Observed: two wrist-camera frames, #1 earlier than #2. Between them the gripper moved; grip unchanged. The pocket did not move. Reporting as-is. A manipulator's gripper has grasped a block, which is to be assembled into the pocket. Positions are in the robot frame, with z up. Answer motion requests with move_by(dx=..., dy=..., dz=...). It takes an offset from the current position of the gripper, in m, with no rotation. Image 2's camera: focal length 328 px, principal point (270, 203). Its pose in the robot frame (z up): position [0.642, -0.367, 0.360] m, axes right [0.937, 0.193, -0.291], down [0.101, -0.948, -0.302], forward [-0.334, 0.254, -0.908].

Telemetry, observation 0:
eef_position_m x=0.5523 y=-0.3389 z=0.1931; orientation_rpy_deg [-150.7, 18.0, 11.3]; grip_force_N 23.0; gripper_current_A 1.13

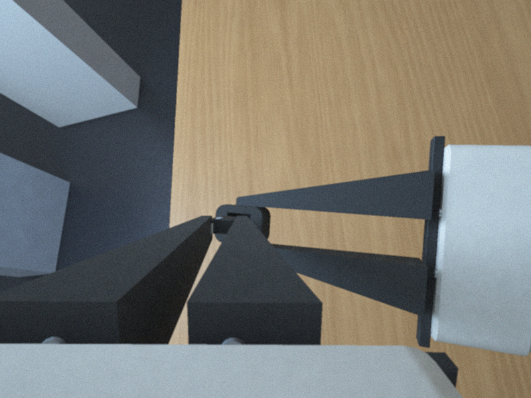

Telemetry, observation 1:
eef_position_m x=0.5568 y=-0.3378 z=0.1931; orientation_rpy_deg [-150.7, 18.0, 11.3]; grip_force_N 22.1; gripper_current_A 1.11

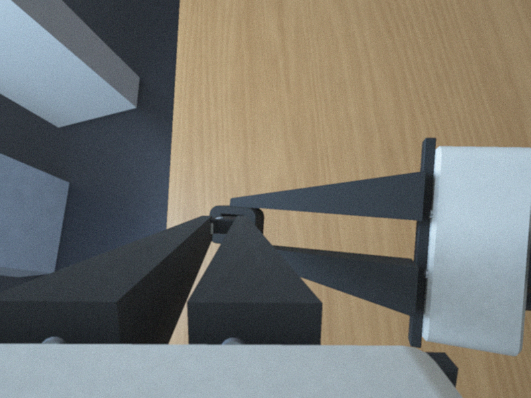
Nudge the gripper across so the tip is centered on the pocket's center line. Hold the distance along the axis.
move_by(dx=-0.0018, dy=-0.0005, dz=0.0000)
